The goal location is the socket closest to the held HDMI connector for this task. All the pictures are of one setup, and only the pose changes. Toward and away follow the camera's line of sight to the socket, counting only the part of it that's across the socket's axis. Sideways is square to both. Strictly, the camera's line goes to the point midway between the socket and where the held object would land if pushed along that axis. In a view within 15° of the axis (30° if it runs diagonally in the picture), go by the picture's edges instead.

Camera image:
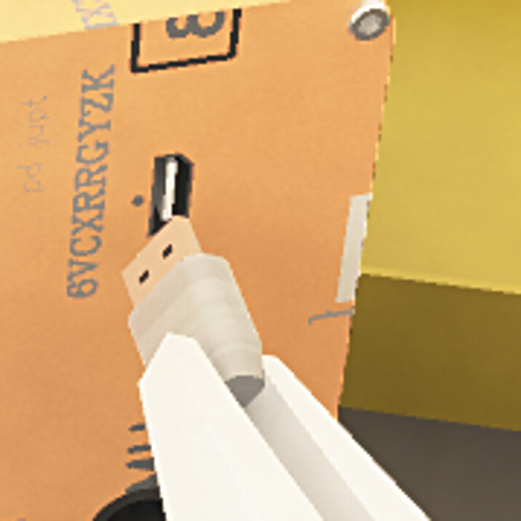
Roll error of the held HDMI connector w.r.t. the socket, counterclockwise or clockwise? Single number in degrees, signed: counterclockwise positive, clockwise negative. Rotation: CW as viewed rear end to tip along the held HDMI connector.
-29
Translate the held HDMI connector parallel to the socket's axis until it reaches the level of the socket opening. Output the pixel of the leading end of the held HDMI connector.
(136, 202)

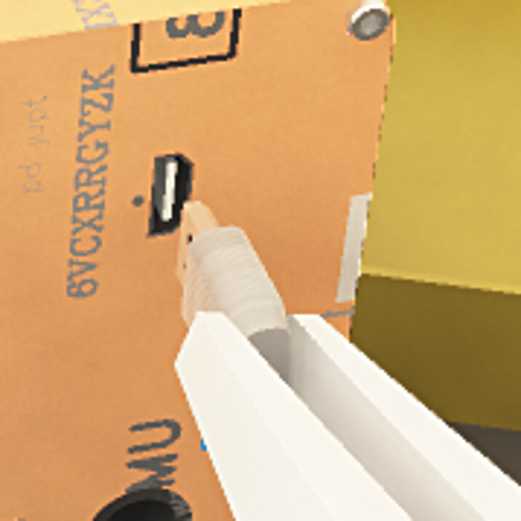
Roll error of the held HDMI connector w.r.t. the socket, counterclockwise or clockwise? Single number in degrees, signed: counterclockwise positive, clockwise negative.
0
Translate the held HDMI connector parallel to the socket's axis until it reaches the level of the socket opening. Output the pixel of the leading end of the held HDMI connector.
(170, 194)

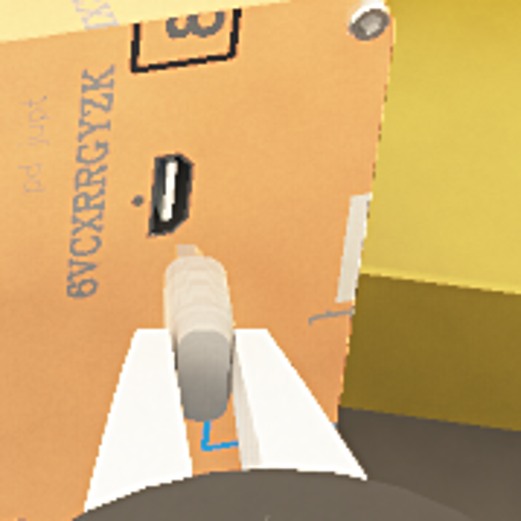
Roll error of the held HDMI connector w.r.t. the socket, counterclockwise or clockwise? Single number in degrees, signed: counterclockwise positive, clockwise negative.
0
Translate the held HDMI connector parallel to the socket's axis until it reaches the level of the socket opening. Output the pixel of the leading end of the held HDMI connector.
(166, 239)

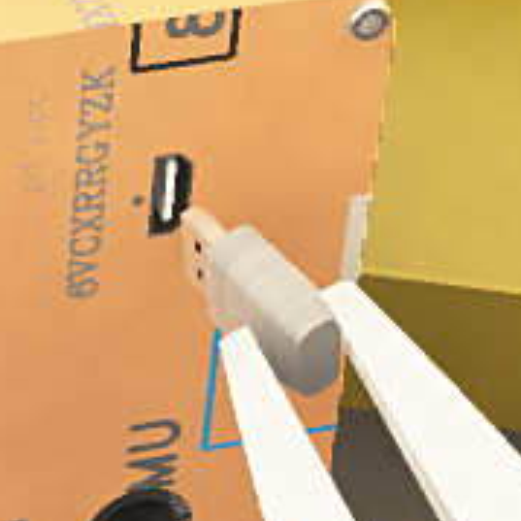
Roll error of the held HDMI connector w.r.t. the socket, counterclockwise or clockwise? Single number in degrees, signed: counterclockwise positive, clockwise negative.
10
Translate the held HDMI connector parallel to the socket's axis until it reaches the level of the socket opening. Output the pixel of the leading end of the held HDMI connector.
(171, 194)

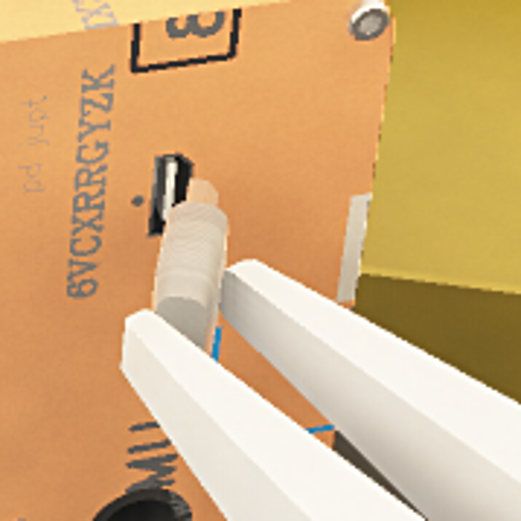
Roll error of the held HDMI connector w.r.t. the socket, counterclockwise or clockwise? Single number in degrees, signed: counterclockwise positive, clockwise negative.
0
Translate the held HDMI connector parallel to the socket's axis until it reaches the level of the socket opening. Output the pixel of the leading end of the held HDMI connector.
(188, 191)

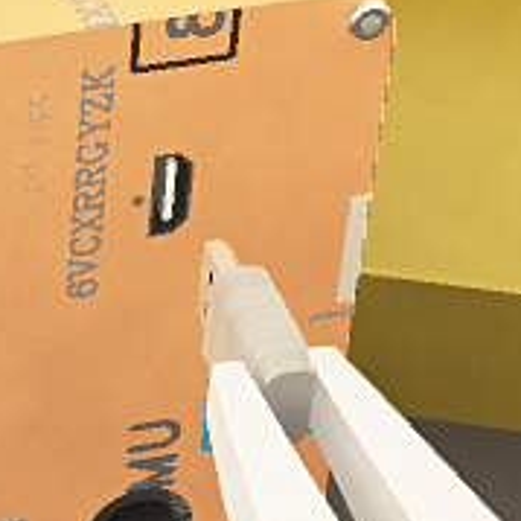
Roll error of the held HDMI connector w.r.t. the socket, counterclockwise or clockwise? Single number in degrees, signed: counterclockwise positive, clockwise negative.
0
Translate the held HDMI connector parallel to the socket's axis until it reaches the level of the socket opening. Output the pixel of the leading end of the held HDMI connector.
(171, 194)

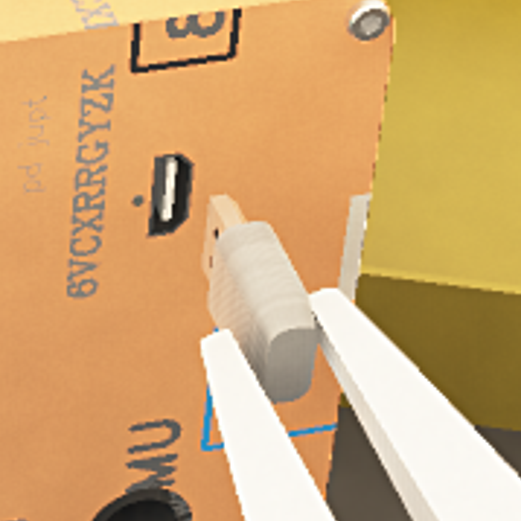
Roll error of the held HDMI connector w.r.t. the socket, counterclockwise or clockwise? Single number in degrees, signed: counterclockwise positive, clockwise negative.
0
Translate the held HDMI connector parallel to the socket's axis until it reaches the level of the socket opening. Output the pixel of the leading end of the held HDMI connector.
(190, 177)

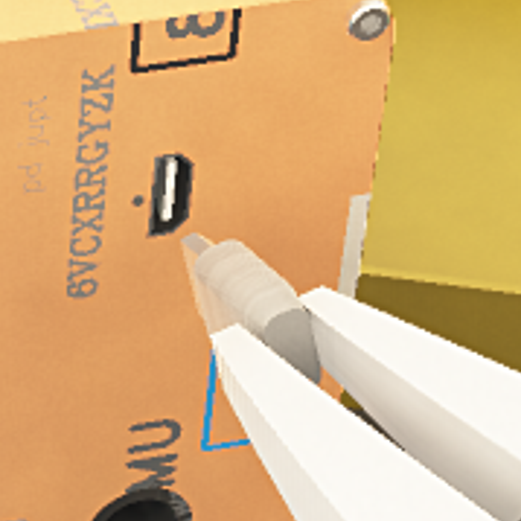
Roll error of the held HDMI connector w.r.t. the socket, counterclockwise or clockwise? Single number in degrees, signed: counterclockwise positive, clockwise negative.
12
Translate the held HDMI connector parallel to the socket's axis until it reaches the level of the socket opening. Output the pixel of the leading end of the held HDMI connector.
(179, 228)
